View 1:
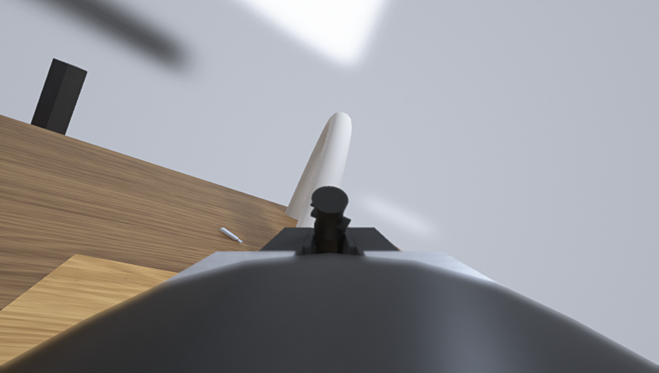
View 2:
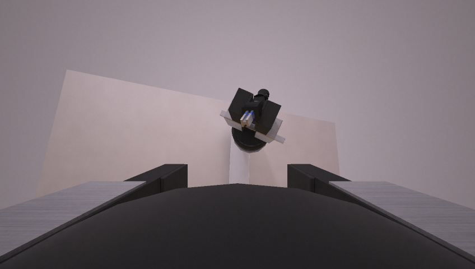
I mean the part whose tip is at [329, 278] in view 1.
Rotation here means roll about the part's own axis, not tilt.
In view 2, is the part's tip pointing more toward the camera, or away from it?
Toward
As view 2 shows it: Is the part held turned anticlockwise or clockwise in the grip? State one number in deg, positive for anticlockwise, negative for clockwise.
29
